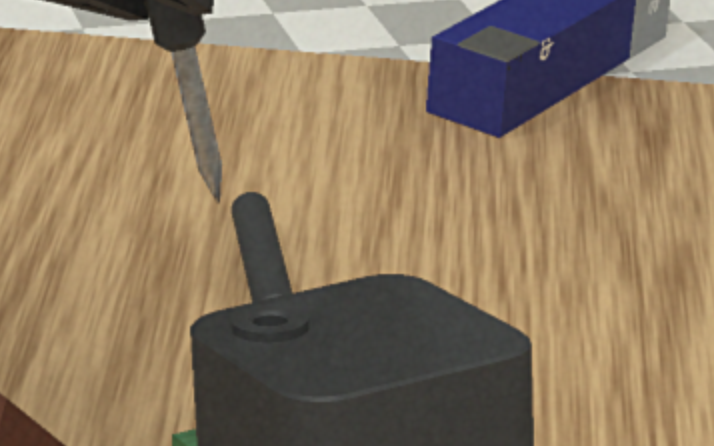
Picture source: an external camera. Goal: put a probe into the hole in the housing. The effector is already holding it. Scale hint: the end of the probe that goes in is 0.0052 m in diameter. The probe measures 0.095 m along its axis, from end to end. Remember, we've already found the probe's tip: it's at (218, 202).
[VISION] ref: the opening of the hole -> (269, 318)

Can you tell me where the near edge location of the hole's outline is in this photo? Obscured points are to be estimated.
(270, 324)
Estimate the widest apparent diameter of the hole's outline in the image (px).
35
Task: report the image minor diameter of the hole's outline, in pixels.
13
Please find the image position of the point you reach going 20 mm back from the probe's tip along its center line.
(197, 113)
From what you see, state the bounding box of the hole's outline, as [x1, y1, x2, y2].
[251, 311, 287, 324]
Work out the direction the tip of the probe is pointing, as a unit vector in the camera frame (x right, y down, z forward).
[0.24, 0.95, 0.21]
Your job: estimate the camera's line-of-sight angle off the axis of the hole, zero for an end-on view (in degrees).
68
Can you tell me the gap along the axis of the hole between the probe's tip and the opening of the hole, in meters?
0.023
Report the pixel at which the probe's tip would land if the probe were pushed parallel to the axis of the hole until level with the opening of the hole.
(224, 304)
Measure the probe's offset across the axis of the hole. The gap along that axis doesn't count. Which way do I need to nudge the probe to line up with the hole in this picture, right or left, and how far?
Right, 9 mm
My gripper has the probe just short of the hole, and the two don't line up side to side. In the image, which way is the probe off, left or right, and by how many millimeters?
Left, 9 mm
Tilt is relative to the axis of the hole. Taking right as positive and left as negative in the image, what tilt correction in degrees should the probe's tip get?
-9°
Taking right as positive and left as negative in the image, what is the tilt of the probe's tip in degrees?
9°
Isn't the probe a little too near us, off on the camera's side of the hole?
No
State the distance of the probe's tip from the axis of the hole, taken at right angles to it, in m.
0.013
